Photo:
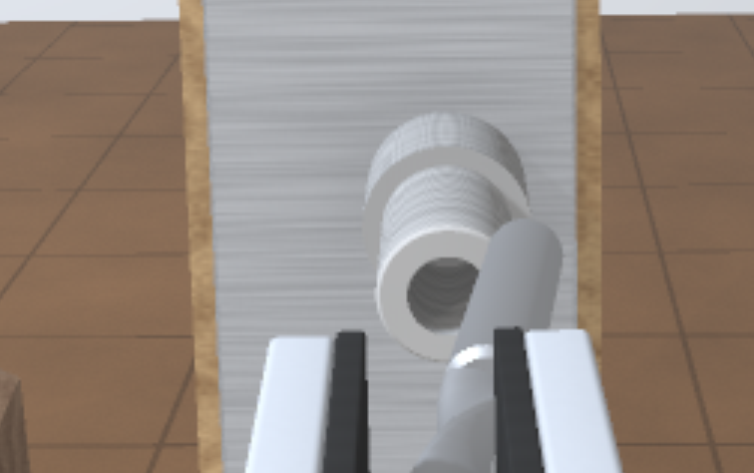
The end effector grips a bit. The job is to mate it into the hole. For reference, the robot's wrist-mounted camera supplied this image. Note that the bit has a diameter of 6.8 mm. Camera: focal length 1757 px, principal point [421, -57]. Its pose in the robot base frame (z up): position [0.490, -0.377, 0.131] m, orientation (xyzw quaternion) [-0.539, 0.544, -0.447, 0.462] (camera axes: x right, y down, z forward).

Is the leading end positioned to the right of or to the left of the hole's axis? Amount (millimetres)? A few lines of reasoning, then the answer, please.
Leading end at [526, 253], hole at [448, 296]
Gap along the axis ≈ 2.5 mm
Pushed straight in, it lands at [524, 243]
Its miss has a component of 80.3 px to the right
Scale that way ≈ 10.94 px/mm
Offset = 80.3 / 10.94 = 7.3 mm
=> 7.3 mm right

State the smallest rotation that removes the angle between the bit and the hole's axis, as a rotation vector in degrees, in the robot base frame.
[0, -2, 8]

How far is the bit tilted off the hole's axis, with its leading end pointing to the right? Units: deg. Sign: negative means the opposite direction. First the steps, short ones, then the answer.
Leading end at [526, 253]
30 mm back along its center line: [490, 383]
If it were straight, that would be at [546, 395]
The difference has a component of 55.1 px to the left
At about 13.71 px/mm, that's 55.1 / 13.71 = 4.0 mm
Its back end leans asin(4.0 / 30) = 8° that way, so its leading end points to the right
=> 8

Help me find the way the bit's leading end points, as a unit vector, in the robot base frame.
[0.99, -0.14, -0.03]

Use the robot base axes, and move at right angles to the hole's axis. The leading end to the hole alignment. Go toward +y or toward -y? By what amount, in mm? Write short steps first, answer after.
Move to the right ≈ -7.3 mm, along [0.00, -1.00, 0.06]
Move further from the camera ≈ 4.5 mm, along [0.00, -0.06, -1.00]
y: -7.3 × -1.0 + 4.5 × -0.06 = 7.0 mm
=> 7.0 mm +y

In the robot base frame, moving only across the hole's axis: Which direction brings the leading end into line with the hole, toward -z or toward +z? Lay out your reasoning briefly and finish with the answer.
Move to the right ≈ -7.3 mm, along [0.00, -1.00, 0.06]
Move further from the camera ≈ 4.5 mm, along [0.00, -0.06, -1.00]
z: -7.3 × 0.06 + 4.5 × -1.0 = -4.9 mm
=> -z

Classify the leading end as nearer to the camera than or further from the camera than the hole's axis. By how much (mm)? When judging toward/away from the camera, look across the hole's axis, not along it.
4.5 mm nearer

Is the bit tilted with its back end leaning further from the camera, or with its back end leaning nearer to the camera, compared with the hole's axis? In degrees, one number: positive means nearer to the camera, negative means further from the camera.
2

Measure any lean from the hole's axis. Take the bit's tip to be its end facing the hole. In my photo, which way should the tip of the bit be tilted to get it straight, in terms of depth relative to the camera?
Toward the camera

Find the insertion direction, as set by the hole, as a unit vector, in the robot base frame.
[1.00, 0.00, 0.00]
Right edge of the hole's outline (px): [489, 293]
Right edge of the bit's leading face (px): [556, 252]
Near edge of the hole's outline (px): [445, 256]
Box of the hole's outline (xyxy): [407, 257, 489, 334]
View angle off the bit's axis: 19°
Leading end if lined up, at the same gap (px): [448, 306]
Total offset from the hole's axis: 8.6 mm
